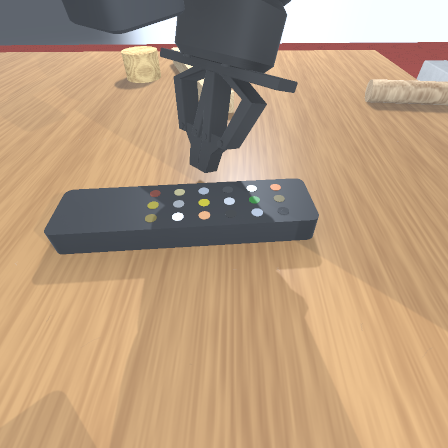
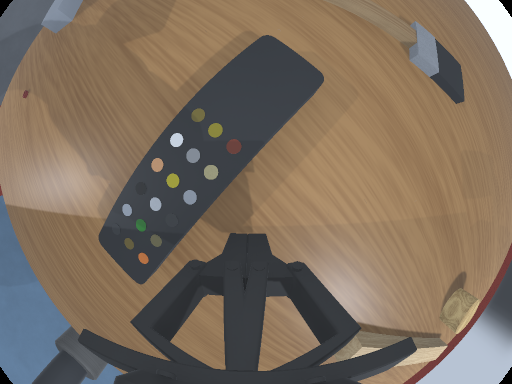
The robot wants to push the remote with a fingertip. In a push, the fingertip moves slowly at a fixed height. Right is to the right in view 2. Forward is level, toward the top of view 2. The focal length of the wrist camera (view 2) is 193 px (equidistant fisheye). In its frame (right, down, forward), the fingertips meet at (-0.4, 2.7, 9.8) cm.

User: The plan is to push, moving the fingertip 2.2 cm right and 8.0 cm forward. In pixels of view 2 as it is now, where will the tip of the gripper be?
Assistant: (291, 90)

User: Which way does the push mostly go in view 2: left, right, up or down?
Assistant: up

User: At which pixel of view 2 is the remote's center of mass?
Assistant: (193, 162)

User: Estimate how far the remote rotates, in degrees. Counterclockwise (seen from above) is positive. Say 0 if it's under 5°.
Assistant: 12
